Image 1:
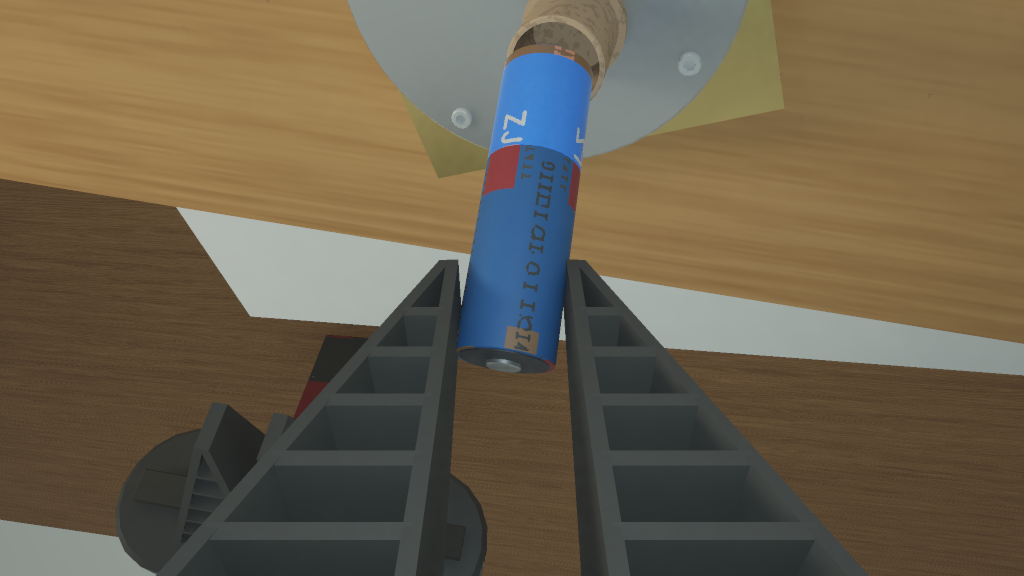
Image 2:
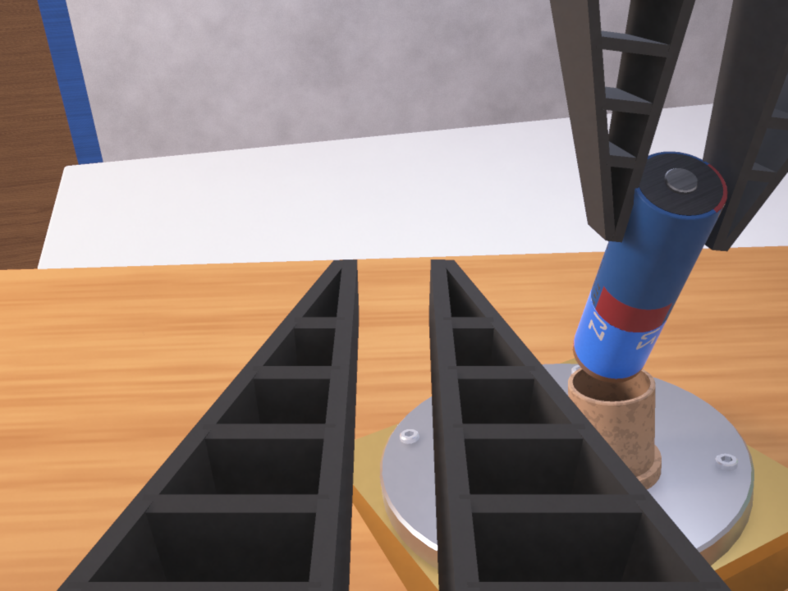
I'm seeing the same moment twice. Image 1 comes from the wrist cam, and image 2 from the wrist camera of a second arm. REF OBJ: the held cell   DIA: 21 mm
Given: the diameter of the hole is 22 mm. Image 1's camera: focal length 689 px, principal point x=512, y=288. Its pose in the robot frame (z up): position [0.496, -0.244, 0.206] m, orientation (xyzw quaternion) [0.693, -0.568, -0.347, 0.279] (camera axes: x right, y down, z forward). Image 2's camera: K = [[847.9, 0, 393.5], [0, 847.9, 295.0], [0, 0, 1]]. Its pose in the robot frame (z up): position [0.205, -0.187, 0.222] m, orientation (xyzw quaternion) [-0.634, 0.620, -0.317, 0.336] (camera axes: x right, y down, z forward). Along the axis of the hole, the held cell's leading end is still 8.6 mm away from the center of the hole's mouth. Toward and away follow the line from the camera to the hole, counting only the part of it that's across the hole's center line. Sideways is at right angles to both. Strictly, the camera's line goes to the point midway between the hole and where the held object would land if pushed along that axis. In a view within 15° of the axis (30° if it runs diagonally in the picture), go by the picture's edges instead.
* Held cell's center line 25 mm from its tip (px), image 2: x=630, y=301
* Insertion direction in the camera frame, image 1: [0.24, -0.63, 0.74]
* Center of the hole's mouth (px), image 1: x=554, y=67
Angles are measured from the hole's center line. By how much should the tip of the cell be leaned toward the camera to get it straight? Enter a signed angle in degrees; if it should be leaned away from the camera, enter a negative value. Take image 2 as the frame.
28°
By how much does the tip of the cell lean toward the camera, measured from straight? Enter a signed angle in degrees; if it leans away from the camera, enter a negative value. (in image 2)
-28°
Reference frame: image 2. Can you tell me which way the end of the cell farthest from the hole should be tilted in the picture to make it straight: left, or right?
Left
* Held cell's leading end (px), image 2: x=608, y=352
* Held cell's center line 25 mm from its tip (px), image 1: x=534, y=166
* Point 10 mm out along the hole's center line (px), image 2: x=610, y=351
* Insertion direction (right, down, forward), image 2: [0.11, 0.91, 0.40]
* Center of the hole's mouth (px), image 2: x=611, y=381
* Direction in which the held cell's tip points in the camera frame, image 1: [0.15, -0.94, 0.31]
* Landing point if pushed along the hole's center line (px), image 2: x=608, y=378
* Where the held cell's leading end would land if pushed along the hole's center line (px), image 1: x=555, y=58
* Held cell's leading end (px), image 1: x=548, y=72
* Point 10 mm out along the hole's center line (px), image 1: x=546, y=83
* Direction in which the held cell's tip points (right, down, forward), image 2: [-0.02, 0.59, 0.81]
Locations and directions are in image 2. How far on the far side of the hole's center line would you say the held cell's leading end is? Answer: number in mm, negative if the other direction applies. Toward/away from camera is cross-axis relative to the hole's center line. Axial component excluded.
2.1
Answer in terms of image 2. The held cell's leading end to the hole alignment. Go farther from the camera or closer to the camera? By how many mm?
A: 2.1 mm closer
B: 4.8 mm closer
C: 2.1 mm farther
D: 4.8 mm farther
A
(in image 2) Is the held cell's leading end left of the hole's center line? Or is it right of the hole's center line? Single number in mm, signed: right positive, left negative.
-0.6
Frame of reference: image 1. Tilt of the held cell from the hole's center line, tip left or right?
Left
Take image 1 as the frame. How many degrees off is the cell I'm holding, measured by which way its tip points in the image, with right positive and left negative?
-15°
